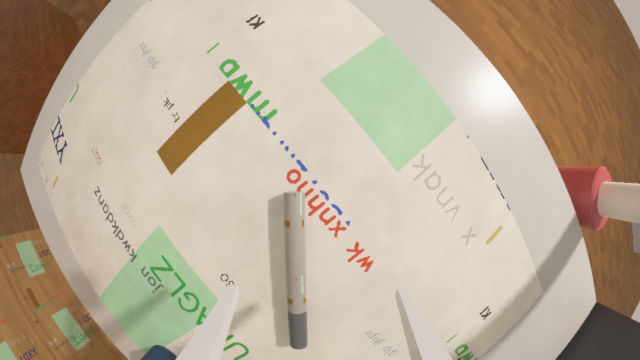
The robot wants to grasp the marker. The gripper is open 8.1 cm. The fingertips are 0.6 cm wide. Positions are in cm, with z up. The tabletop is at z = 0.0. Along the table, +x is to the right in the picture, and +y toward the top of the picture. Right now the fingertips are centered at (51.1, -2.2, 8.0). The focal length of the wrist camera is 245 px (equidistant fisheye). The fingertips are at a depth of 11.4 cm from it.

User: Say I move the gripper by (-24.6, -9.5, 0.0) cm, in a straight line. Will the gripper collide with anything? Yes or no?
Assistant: No
